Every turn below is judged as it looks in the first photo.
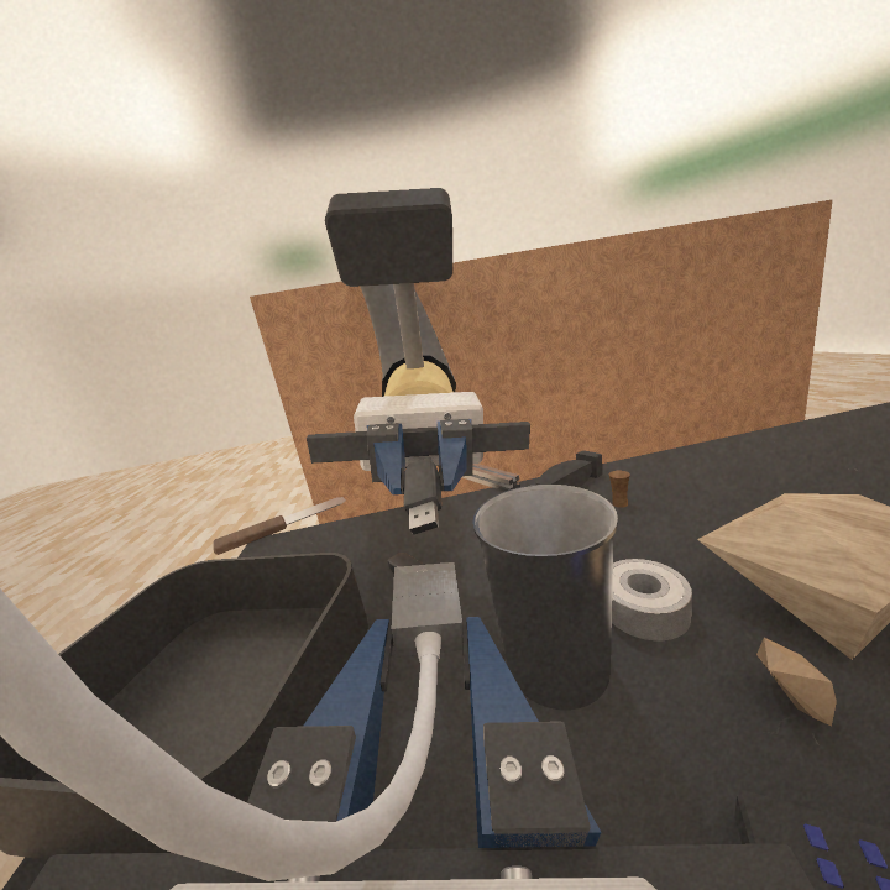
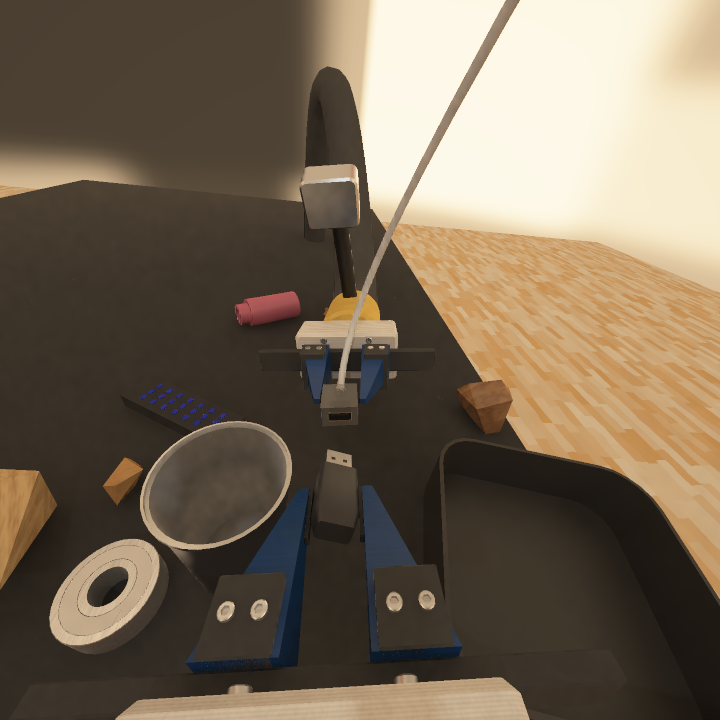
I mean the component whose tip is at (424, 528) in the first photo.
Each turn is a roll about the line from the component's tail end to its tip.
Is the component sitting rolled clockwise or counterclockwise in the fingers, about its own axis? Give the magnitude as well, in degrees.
19° counterclockwise
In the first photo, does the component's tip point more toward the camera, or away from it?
toward
